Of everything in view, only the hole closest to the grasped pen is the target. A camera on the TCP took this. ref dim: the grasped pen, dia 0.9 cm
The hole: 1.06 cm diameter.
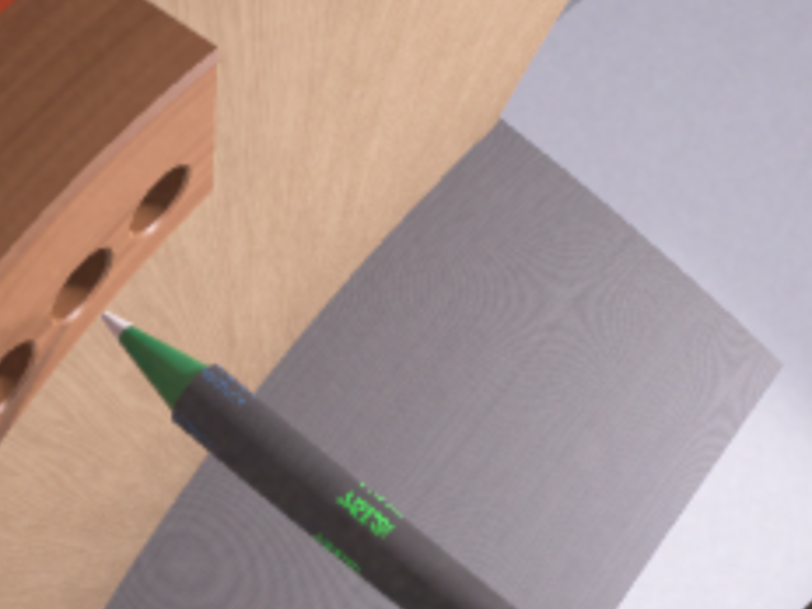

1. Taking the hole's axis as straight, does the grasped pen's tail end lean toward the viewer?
yes
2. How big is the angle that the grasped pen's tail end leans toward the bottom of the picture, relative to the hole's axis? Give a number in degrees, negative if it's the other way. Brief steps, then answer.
Leading end at (103, 315)
50 mm back along its center line: (391, 554)
If it were straight, that would be at (402, 538)
The difference has a component of 18.5 px toward the bottom of the picture
At about 8.05 px/mm, that's 18.5 / 8.05 = 2.3 mm
Its tail end leans asin(2.3 / 50) = 3° that way, so its leading end points toward the top of the picture
So: 3
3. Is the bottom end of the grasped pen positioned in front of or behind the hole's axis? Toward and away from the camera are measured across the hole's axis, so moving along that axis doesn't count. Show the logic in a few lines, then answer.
Leading end at (103, 315), hole at (82, 286)
Gap along the axis ≈ 3.6 mm
Pushed straight in, it lands at (83, 300)
Its miss has a component of 9.1 px away from the viewer
Scale that way ≈ 2.73 px/mm
Offset = 9.1 / 2.73 = 3.3 mm
So: behind
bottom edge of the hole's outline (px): (56, 321)
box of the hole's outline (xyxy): [54, 251, 110, 322]
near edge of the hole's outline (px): (70, 277)
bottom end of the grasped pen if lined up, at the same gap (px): (102, 302)
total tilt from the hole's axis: 7°
